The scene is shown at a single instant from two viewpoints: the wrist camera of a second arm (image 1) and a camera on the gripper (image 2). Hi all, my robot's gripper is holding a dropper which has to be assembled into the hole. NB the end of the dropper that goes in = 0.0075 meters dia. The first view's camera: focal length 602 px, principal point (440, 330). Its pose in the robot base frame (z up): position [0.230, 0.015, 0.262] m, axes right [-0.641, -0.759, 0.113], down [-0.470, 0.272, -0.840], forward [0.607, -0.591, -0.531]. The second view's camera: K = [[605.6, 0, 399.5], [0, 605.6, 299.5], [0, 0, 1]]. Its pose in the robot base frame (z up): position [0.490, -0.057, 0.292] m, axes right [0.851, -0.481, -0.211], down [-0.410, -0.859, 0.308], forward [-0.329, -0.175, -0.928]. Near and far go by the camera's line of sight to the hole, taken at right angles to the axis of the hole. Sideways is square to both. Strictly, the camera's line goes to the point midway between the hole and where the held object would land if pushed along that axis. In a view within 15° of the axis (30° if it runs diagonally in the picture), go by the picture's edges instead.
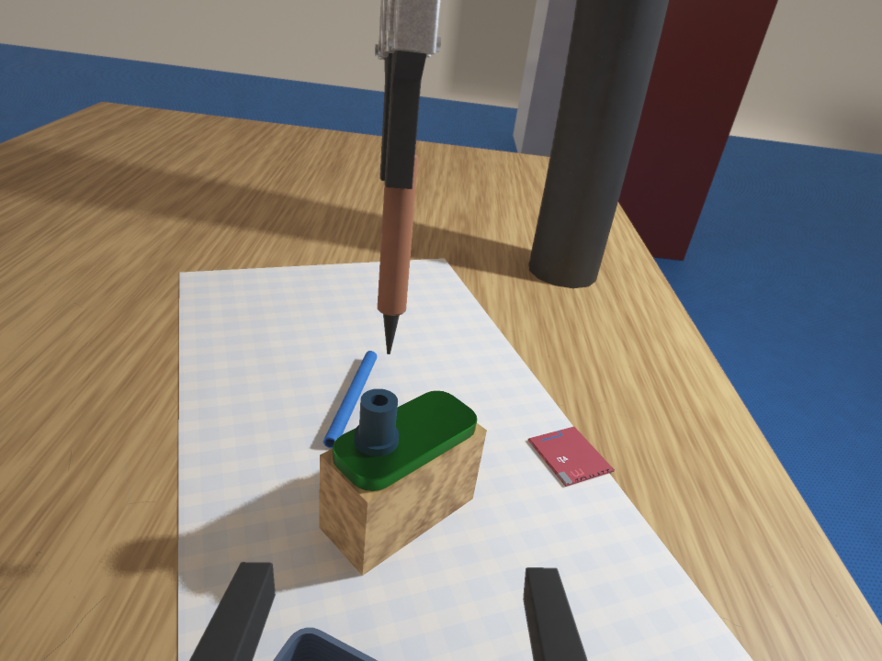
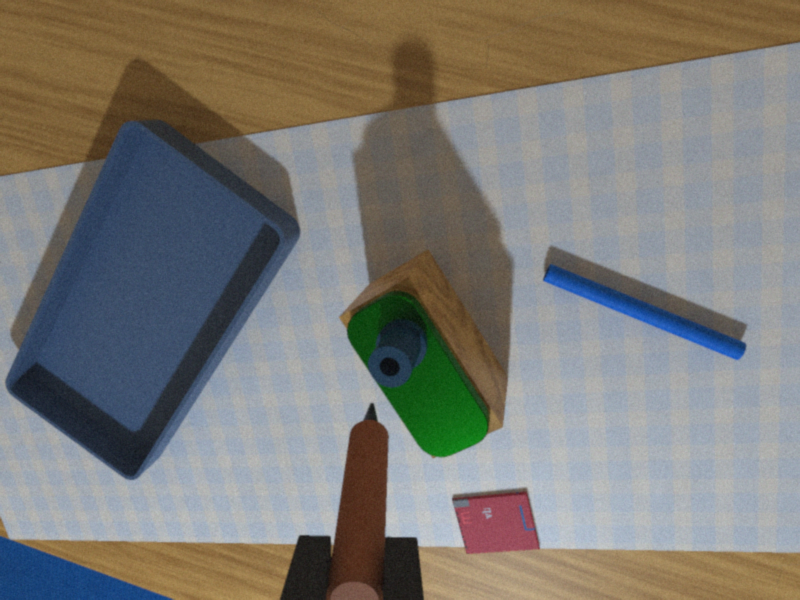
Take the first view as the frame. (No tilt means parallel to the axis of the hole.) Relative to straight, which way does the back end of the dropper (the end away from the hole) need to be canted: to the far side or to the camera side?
Camera side
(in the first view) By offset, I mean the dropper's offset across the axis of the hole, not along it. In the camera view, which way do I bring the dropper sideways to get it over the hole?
To the left
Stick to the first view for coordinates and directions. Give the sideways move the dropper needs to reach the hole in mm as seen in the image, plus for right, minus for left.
-2.5 mm
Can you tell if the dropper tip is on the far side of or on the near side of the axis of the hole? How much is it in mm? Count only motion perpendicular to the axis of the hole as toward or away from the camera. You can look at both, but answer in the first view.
0.2 mm to the far side
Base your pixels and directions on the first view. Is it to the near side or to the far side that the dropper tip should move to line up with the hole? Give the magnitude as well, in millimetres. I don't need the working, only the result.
0.2 mm to the near side
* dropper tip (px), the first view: (388, 353)
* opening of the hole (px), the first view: (379, 400)
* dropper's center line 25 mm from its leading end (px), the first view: (392, 299)
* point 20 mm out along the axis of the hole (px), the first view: (382, 364)
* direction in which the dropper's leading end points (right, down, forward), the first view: [-0.09, 0.93, 0.34]
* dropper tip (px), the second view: (372, 404)
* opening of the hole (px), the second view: (389, 367)
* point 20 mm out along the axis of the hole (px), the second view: (376, 390)
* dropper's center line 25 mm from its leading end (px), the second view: (368, 445)
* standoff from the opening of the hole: 26.1 mm
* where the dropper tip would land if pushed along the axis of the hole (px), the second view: (389, 372)
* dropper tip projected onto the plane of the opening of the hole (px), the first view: (384, 400)
